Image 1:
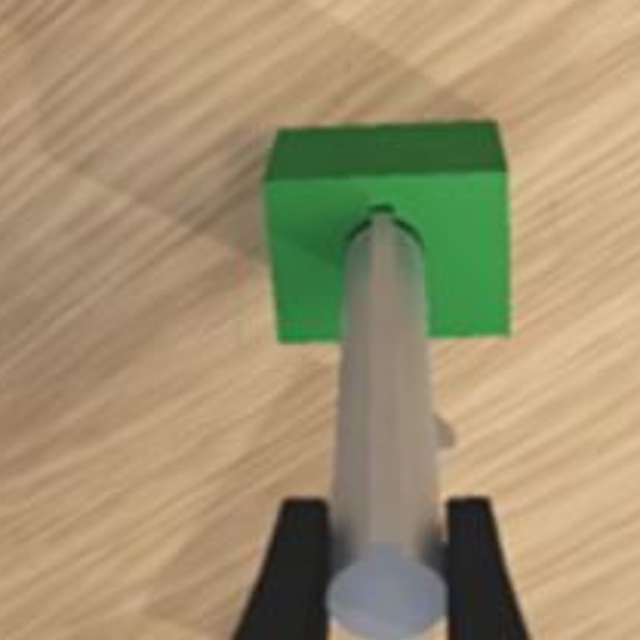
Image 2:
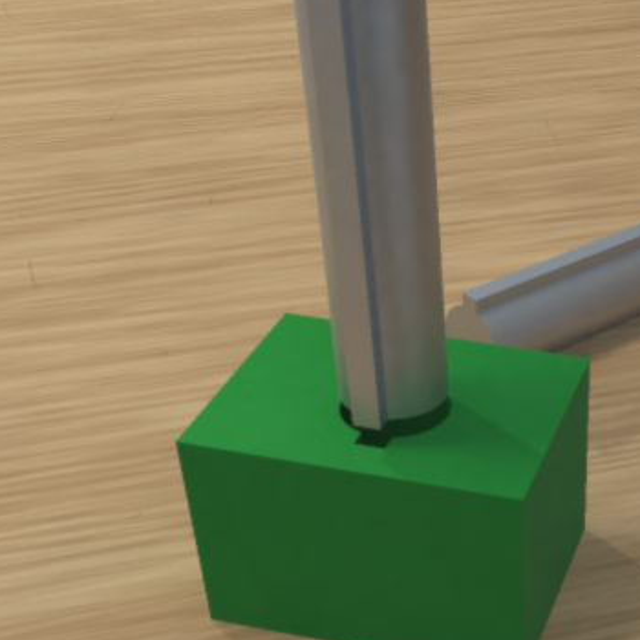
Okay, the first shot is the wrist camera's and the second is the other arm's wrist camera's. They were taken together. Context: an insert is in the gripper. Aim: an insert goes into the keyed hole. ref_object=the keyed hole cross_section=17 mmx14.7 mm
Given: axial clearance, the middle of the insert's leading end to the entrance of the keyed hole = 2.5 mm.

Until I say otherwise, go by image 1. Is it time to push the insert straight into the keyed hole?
Yes. It's lined up and straight, so guide it straight in.
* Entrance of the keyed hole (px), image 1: [384, 252]
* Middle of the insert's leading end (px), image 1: [383, 258]
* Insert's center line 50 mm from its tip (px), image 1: [385, 408]
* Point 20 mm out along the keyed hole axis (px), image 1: [382, 302]
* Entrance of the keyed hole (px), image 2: [395, 406]
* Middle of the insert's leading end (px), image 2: [394, 390]
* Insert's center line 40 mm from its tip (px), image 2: [367, 82]
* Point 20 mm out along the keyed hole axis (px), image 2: [385, 267]
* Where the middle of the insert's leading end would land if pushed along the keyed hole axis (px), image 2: [395, 406]
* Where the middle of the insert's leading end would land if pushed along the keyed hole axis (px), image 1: [384, 252]
